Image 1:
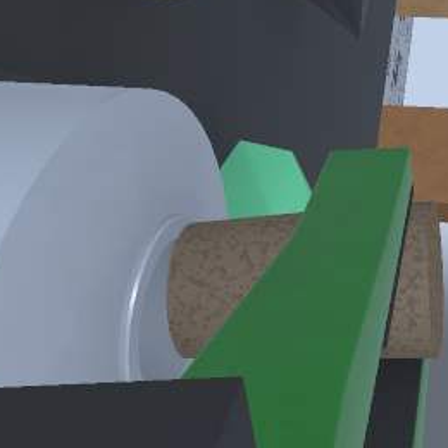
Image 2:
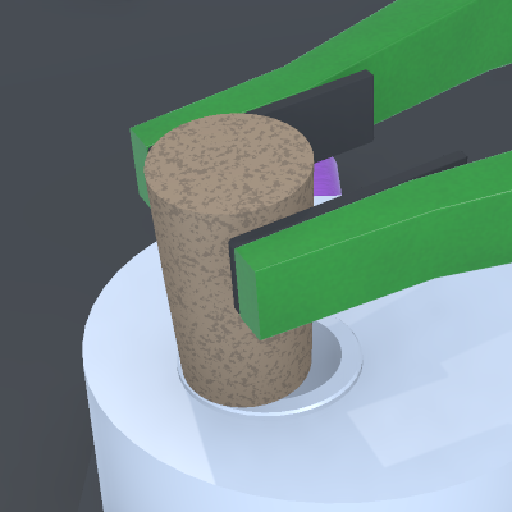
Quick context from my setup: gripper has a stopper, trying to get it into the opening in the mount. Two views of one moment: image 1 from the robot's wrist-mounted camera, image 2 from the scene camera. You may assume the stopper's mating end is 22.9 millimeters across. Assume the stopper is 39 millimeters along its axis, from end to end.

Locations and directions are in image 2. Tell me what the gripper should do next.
Swing the stopper's back end 6° away from the camera, pivoting on its tip. Move the stopper 3.8 mm right and 3.2 mm away from the camera. Then push it straight in.
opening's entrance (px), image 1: (172, 313)
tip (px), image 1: (191, 289)
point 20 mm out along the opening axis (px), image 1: (298, 321)
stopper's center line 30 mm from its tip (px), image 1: (377, 280)
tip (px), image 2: (246, 360)
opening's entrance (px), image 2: (269, 354)
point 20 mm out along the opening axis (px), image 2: (265, 252)
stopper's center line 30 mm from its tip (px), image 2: (233, 213)
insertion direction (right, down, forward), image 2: [0.04, 0.79, 0.61]
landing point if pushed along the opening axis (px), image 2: (246, 367)
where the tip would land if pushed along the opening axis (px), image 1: (183, 289)
